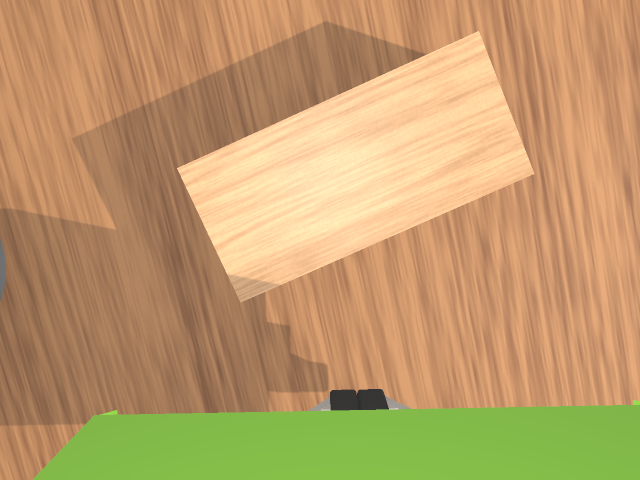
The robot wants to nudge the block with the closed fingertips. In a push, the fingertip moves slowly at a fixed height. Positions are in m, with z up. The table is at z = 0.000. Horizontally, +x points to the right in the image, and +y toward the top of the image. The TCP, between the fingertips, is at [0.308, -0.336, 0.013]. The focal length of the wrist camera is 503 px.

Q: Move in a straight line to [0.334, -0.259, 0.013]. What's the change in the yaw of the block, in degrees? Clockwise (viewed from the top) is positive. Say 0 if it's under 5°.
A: -24
